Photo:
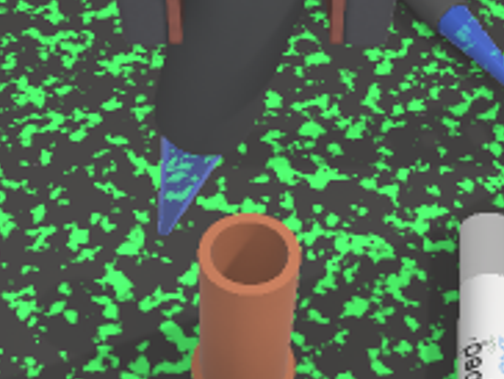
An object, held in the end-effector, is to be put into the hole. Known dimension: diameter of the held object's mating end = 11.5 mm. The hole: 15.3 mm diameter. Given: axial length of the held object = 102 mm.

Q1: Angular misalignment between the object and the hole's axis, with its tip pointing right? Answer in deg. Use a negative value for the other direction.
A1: -9

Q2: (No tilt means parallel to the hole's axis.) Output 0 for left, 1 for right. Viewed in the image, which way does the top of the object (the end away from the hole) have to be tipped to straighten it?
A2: 0

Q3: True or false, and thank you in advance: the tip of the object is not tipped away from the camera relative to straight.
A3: False

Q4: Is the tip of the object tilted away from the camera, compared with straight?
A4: Yes
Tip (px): [164, 229]
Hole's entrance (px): [249, 252]
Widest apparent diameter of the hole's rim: 78 px
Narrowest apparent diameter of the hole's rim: 62 px
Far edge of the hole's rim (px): [248, 222]
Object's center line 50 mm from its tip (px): [207, 100]

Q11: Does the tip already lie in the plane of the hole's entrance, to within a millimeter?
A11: No
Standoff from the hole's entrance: 9 mm
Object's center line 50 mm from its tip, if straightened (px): [155, 34]
